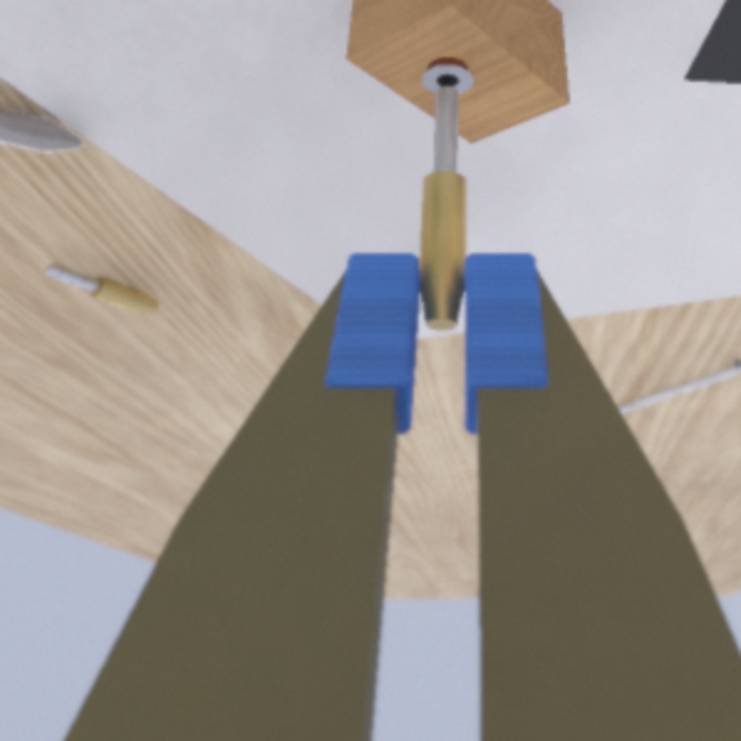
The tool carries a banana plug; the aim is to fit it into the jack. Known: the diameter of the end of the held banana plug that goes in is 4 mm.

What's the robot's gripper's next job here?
It's lined up and straight, so slide it straight in.

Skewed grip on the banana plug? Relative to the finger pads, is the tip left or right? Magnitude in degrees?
0.2 deg right

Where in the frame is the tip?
(447, 90)

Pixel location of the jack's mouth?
(447, 80)

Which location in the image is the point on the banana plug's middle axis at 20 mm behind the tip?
(444, 192)

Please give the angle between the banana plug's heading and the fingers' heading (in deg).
22.9

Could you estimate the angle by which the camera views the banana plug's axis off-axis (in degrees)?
54.8

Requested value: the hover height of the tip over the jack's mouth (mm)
2.2

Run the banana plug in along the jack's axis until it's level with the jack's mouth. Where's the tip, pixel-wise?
(447, 80)
